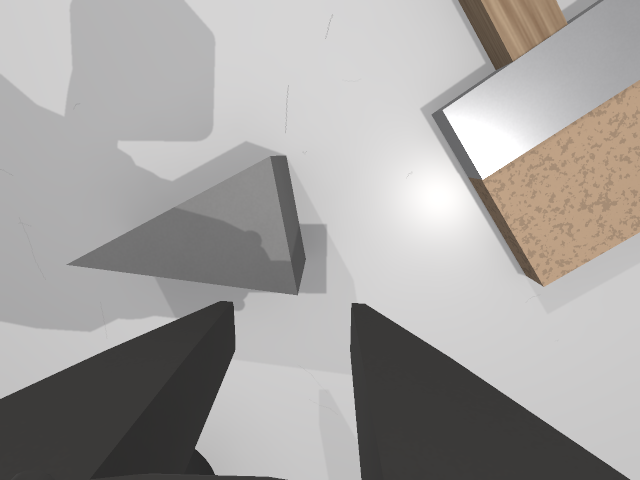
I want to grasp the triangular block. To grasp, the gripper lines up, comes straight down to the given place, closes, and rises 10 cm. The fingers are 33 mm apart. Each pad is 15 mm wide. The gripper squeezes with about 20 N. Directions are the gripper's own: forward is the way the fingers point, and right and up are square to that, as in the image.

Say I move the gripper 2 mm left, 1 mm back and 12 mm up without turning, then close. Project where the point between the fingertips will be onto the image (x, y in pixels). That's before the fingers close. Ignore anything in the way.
[286, 286]

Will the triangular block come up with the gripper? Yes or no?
No
